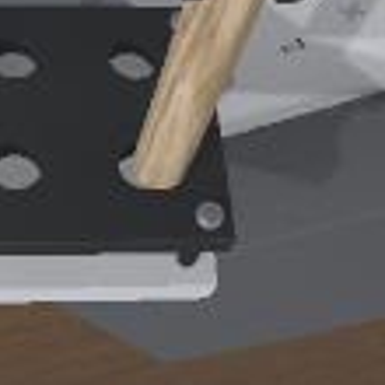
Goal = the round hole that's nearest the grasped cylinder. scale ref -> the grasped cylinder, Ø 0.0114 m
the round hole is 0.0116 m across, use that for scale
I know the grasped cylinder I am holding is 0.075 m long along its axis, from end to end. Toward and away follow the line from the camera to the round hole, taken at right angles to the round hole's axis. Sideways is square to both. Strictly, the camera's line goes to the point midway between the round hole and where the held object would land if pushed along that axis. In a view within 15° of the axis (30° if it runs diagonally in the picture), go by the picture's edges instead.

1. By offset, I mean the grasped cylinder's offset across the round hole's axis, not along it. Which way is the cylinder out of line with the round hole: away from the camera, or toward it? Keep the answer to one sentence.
It is out of line toward the camera.
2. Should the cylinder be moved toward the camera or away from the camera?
away from the camera
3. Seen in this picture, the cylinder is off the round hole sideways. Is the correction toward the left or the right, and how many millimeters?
Toward the left, 2.9 mm
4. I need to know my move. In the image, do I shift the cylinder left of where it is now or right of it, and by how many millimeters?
Left of it, 2.9 mm
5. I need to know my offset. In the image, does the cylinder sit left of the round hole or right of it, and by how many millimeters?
Right of it, 2.9 mm
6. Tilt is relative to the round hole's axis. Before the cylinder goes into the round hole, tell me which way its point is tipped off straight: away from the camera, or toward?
Away
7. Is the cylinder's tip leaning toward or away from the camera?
It's leaning away from the camera.
